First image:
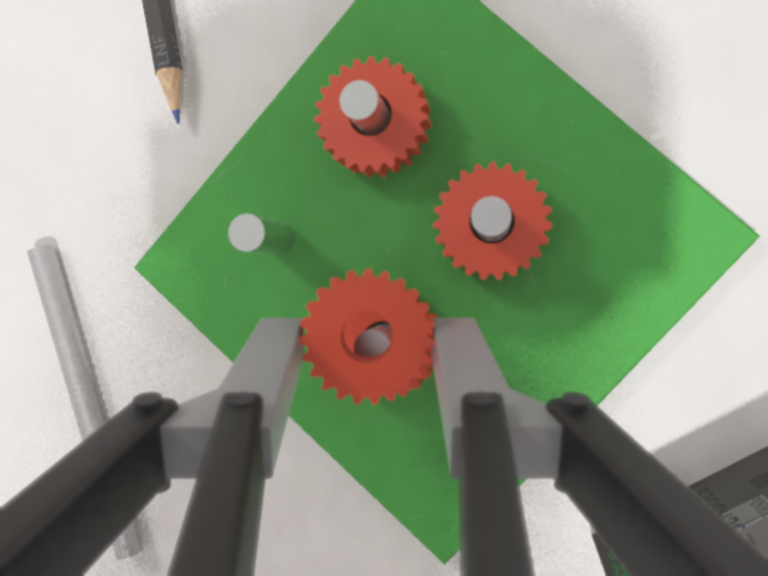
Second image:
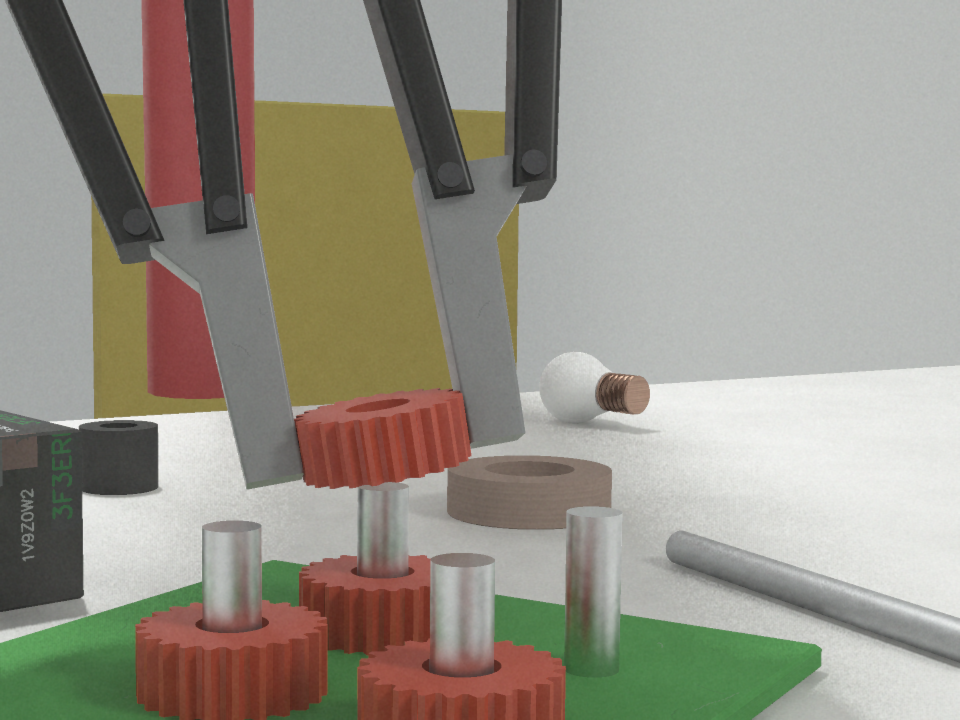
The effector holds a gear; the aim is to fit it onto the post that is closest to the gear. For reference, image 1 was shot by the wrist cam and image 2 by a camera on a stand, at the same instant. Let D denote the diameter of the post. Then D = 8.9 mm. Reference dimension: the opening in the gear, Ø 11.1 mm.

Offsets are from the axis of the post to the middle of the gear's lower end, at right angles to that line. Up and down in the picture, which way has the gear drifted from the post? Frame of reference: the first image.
Up
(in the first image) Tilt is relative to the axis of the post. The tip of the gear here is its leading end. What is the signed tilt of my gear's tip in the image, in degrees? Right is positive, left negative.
-9.2°
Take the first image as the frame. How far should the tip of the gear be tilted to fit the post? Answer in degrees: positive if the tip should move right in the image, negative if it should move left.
+9.2°
